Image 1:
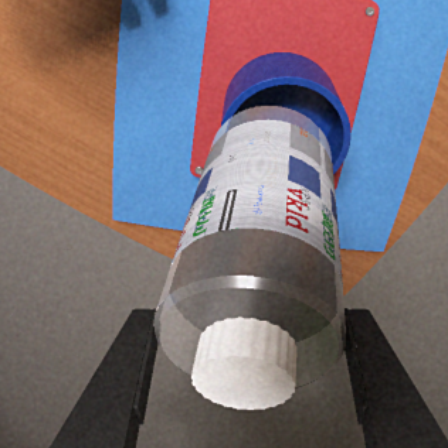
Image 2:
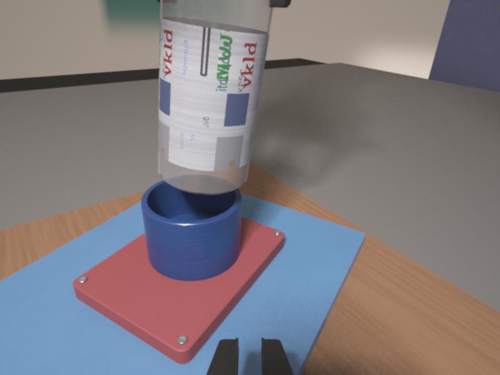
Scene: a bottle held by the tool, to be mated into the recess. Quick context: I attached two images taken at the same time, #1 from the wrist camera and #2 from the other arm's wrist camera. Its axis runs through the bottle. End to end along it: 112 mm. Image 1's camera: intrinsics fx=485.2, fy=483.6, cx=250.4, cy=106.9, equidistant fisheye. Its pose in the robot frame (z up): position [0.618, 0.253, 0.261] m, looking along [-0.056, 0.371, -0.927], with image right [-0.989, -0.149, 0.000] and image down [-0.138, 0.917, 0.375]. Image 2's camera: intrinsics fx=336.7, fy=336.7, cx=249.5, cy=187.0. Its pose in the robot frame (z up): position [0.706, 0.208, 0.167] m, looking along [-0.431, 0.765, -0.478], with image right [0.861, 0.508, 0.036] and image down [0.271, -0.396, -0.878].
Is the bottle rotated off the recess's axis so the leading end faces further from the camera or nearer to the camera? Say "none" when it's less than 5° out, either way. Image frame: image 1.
none

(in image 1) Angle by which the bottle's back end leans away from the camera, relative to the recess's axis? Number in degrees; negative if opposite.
2

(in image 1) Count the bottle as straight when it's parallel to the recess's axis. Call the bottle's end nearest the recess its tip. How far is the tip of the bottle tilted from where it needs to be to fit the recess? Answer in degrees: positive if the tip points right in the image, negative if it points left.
+6°

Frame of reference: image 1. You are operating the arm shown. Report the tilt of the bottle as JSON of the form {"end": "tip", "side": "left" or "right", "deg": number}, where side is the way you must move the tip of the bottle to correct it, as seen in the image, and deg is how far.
{"end": "tip", "side": "left", "deg": 6}
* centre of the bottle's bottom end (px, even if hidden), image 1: (270, 158)
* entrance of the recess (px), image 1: (286, 139)
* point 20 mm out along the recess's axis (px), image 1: (289, 160)
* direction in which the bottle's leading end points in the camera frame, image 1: [0.09, -0.42, 0.90]
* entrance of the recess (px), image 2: (192, 196)
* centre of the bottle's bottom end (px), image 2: (203, 174)
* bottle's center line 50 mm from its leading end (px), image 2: (210, 88)
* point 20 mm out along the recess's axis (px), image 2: (190, 166)
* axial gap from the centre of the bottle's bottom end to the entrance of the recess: 16.1 mm
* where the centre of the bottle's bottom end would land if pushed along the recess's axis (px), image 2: (204, 197)
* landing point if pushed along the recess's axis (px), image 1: (269, 142)
